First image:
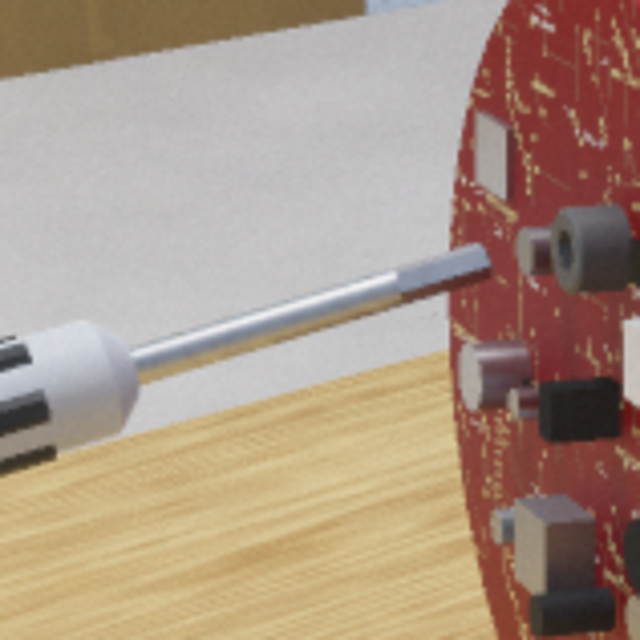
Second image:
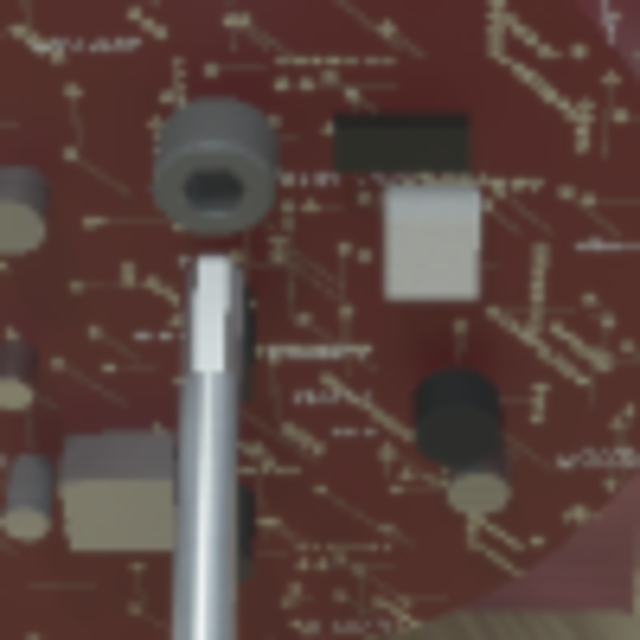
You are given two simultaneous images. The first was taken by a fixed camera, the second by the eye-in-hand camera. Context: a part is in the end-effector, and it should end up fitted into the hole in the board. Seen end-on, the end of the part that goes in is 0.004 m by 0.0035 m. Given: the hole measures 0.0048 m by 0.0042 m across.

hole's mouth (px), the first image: [564, 251]
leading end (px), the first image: [485, 260]
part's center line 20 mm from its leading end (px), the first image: [302, 316]
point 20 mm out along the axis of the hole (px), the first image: [378, 265]
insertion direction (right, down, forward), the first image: [0.95, -0.06, 0.29]
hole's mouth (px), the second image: [213, 192]
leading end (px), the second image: [214, 270]
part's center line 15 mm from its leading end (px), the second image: [208, 447]
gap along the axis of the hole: 8.7 mm
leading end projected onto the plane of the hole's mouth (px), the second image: [220, 193]
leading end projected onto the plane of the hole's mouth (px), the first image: [566, 254]

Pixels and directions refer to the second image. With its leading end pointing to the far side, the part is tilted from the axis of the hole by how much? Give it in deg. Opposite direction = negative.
-12

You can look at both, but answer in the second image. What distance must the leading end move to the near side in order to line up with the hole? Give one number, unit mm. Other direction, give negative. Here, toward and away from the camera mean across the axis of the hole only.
+0.1

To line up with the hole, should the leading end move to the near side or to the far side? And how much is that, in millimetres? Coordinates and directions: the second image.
near side, 0.1 mm

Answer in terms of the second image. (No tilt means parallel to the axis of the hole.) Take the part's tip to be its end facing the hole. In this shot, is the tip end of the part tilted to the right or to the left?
It's tilted to the left.

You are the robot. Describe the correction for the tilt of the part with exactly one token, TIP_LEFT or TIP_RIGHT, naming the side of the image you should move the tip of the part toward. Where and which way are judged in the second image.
TIP_RIGHT
